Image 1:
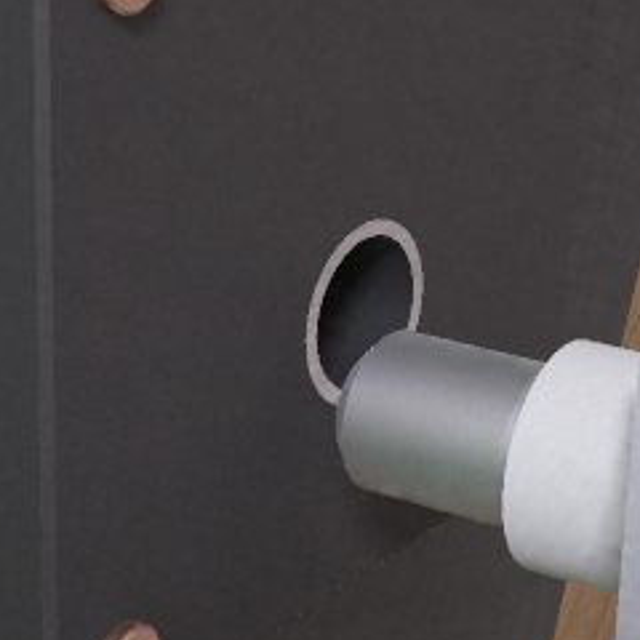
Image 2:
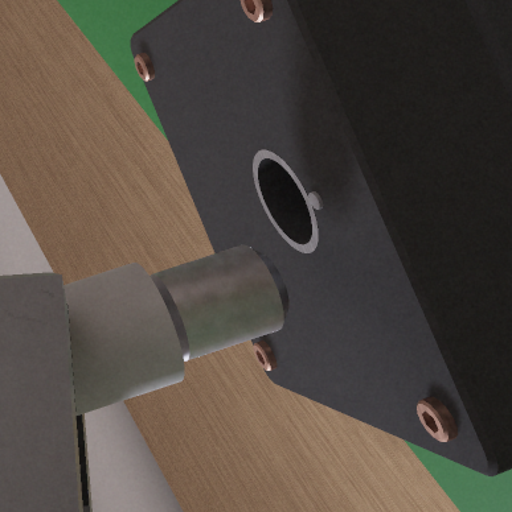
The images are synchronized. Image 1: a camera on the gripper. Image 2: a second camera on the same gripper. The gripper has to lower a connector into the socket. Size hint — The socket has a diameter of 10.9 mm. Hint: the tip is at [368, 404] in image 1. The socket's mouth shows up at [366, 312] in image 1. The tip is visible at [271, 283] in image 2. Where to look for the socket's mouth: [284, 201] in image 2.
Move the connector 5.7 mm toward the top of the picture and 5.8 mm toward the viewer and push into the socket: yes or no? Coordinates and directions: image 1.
No. That move goes the wrong way. Swing the connector's rear end 3° toward the viewer, pivoting on its tip. Shift the connector 5.7 mm toward the top of the picture and 5.8 mm away from the viewer. Then slide it straight in.

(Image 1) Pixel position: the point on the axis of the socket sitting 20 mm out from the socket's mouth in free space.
[618, 377]

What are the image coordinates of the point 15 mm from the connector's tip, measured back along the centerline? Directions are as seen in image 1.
[575, 457]

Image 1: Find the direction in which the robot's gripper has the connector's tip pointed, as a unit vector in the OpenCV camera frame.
[-0.90, -0.13, 0.42]

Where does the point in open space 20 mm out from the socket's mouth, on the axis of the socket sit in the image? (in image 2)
[127, 261]

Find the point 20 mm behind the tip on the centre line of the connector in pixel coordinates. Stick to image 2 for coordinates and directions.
[105, 337]

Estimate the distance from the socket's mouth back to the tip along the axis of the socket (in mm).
6.1 mm

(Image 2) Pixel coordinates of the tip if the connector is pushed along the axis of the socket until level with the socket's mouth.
[320, 264]

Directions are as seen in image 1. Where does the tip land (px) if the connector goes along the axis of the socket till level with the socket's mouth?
[292, 382]

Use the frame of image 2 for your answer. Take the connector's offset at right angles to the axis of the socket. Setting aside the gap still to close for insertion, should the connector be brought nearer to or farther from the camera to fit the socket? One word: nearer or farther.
farther

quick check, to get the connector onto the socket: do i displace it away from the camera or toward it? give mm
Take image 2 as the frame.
away from the camera, 1.1 mm

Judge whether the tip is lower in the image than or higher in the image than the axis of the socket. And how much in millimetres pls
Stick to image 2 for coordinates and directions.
Lower, 8.1 mm

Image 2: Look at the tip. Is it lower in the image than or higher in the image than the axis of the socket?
Lower
